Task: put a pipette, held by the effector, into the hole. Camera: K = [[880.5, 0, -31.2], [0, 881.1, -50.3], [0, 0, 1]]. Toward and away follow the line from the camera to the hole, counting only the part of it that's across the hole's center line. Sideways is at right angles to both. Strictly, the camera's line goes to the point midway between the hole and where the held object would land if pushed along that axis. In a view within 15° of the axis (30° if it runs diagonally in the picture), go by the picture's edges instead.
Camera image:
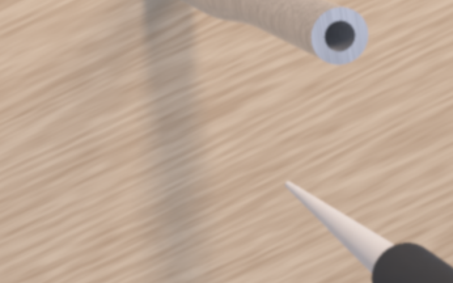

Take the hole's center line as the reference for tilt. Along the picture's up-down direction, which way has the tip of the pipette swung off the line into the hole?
Downward
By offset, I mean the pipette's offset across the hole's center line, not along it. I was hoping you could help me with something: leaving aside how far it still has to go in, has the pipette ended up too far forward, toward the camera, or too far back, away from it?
forward
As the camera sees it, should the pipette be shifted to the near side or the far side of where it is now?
the far side
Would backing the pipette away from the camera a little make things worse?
No
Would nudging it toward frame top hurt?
No
